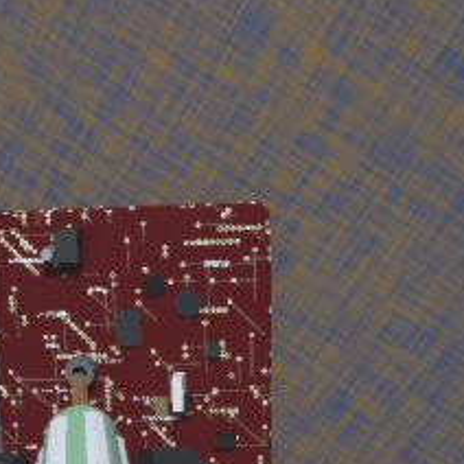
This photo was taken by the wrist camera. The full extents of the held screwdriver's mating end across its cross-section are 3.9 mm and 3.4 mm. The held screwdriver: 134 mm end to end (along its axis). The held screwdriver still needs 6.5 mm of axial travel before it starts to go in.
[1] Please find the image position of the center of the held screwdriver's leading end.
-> (79, 379)

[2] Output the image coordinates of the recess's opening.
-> (79, 373)

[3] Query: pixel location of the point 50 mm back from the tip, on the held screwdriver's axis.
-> (80, 422)

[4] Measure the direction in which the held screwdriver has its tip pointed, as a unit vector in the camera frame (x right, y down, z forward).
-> [-0.06, -0.26, 0.96]

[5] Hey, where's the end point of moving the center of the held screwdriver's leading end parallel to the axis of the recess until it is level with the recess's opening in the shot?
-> (84, 373)

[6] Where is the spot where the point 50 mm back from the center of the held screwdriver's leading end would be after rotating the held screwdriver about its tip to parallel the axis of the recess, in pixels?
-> (26, 436)

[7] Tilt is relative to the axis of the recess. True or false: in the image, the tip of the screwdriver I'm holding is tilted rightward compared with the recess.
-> False

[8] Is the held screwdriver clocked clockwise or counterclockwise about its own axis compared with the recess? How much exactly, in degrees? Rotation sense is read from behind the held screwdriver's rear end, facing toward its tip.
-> Hard to tell from this view: somewhere between 29.0 degrees clockwise and 9.0 degrees counterclockwise. A closer look or another angle would help.

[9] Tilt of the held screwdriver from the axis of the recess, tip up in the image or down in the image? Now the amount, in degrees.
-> down, 4.2 degrees

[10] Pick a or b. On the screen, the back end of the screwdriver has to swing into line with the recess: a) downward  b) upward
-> a
